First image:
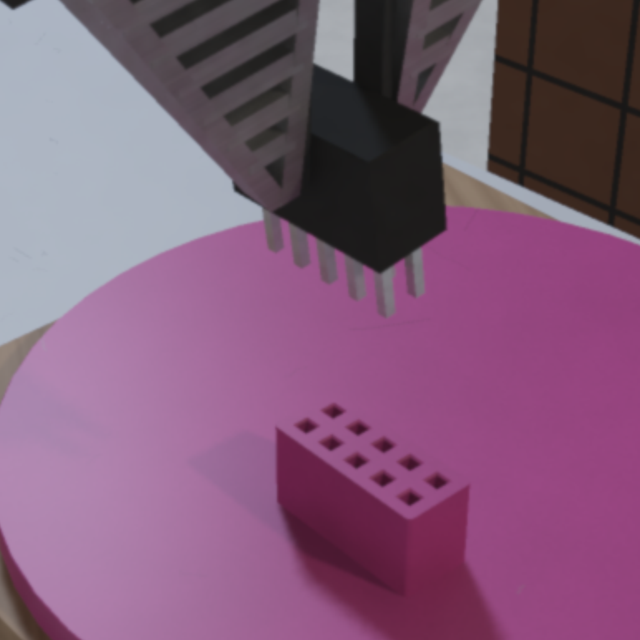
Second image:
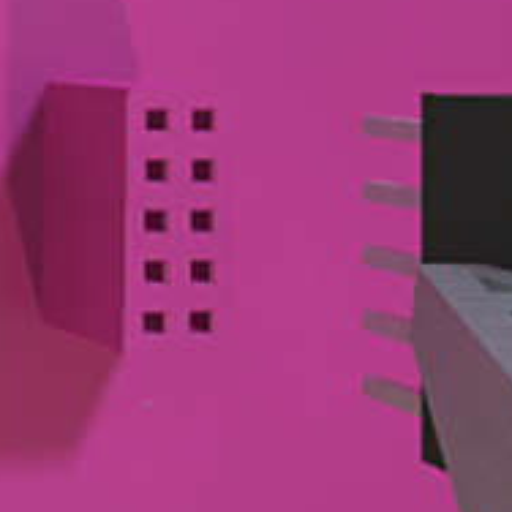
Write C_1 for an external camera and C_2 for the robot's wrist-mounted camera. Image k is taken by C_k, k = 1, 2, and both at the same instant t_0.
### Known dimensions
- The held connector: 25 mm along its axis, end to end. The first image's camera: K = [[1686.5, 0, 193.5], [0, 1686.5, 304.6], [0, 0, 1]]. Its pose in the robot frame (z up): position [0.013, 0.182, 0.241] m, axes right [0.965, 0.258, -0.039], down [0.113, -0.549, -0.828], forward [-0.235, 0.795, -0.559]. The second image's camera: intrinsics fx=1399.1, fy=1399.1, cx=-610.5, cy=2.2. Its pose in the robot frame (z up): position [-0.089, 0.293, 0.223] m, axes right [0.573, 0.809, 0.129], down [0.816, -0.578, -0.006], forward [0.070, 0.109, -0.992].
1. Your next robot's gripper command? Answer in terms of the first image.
Swing the held connector's tail end 6° right and 5° away from the camera, pivoting on its leading end. Shift the held connector 3.8 mm right and 1.1 mm away from the camera. Then guide it straight in.
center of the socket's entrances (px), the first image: (370, 452)
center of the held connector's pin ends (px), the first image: (344, 270)
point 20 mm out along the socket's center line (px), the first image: (373, 332)
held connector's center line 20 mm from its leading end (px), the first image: (328, 138)
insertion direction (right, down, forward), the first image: [0.04, 0.83, 0.56]
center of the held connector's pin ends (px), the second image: (404, 255)
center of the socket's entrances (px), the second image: (179, 222)
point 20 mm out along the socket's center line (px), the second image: (339, 257)
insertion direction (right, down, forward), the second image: [-0.13, 0.01, 0.99]
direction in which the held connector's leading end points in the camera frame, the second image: [0.01, 0.01, 1.00]
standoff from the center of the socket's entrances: 30.2 mm
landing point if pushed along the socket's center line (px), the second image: (147, 203)
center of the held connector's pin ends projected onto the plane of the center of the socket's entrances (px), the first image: (341, 456)
